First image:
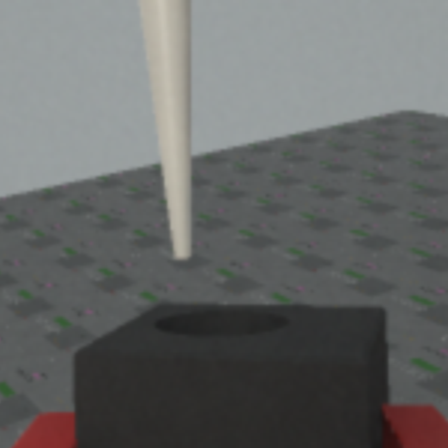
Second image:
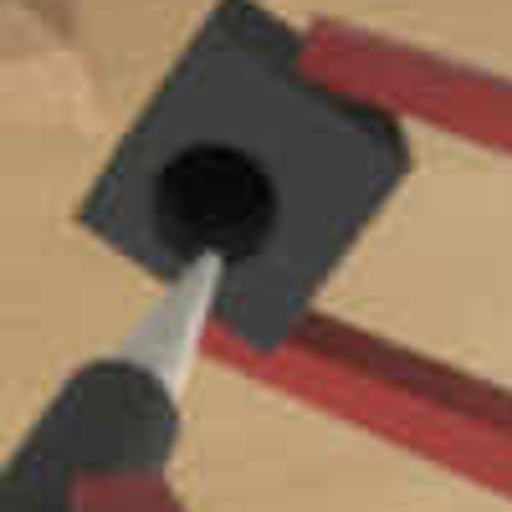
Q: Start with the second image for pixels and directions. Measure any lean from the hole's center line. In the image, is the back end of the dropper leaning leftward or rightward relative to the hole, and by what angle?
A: Leftward, 5.6°
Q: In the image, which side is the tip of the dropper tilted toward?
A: Right
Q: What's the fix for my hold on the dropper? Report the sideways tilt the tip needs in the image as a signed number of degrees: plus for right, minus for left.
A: -5.6°
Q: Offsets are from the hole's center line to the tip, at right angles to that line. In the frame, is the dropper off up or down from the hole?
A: down
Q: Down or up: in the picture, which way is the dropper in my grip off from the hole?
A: down
